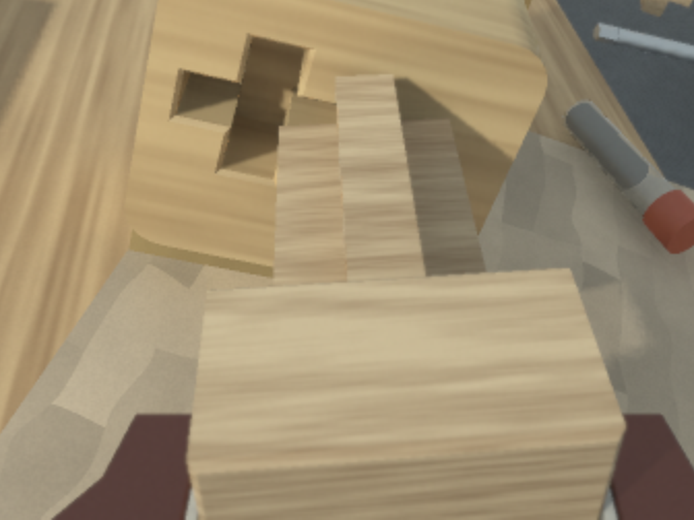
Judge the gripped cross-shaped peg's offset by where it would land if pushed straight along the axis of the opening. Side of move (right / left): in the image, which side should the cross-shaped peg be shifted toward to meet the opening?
Left
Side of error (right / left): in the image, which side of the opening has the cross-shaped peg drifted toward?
Right
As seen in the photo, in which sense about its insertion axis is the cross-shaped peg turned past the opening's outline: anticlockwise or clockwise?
anticlockwise
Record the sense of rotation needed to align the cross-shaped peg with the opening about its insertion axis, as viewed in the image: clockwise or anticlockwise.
clockwise
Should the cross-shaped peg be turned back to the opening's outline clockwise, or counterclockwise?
clockwise
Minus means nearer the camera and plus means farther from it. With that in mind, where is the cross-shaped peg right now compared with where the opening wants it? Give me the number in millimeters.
+2.3 mm
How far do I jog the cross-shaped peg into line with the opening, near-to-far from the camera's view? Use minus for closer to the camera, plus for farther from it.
-2.3 mm
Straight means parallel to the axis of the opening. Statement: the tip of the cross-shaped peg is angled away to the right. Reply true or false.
false
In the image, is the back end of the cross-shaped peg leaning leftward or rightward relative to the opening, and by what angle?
Rightward, 5°
